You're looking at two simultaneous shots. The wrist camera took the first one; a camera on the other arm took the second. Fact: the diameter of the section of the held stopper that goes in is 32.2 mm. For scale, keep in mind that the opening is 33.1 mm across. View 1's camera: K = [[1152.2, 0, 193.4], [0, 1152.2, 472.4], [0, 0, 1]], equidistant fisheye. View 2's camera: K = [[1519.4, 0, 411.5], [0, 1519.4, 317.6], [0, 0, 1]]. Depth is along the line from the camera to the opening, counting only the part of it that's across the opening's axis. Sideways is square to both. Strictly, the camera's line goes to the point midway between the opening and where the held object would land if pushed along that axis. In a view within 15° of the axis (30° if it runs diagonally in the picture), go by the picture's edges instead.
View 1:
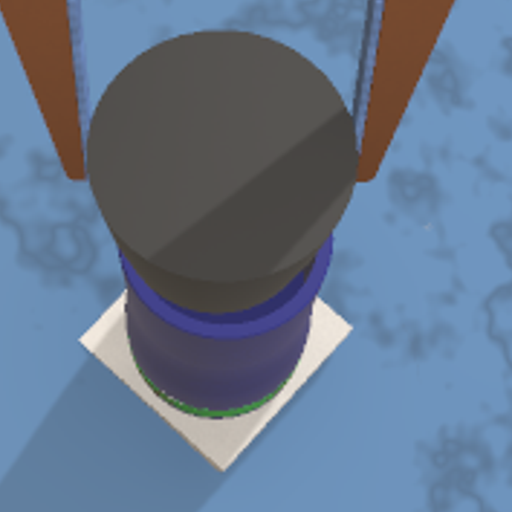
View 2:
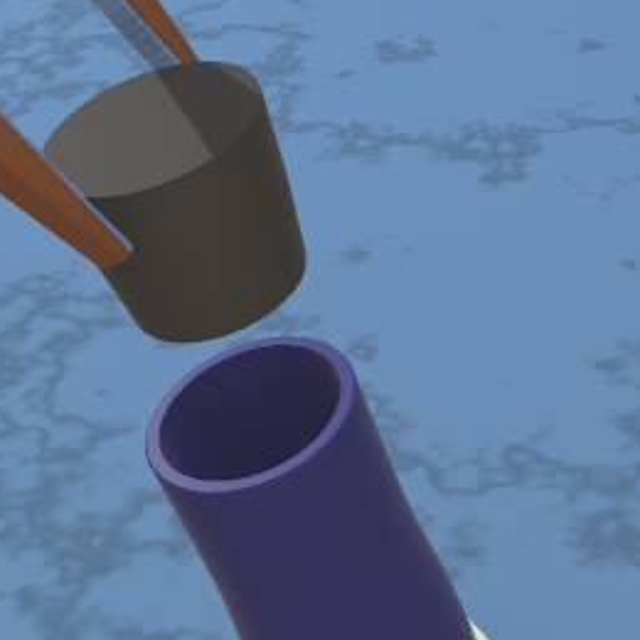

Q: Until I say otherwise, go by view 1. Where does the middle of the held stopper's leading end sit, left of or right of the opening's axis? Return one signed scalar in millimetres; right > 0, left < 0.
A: -1.6

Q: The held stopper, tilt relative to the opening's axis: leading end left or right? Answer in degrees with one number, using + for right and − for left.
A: 0

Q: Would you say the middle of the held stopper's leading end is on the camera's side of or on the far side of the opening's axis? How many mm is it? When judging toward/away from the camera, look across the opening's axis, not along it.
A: 7.4 mm to the camera's side

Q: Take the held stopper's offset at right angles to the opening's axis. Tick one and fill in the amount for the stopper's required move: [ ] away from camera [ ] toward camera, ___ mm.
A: Away from camera, 7.4 mm
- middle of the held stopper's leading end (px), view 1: [216, 220]
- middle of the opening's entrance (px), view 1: [225, 233]
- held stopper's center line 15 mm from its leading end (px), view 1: [219, 187]
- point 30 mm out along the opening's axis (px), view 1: [230, 175]
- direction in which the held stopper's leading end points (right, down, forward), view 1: [-0.01, 0.08, 1.00]
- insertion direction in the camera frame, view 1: [0.00, 0.09, 1.00]
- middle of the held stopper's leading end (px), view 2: [219, 281]
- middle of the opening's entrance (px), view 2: [249, 410]
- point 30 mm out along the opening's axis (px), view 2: [185, 277]
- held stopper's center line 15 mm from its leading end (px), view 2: [185, 205]
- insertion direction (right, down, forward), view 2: [0.27, 0.74, 0.61]
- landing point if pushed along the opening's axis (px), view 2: [282, 419]
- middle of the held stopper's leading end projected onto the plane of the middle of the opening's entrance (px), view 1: [213, 273]

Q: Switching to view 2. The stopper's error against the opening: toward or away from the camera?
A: Toward

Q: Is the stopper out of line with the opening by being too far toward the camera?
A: Yes
